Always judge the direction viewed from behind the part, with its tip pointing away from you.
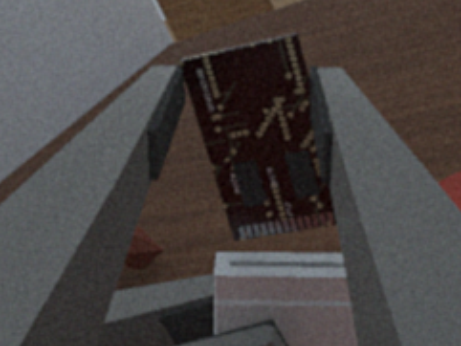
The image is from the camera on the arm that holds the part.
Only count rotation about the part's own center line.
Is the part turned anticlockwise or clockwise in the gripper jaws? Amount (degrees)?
clockwise, 7°
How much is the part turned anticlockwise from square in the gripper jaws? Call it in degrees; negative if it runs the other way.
-7
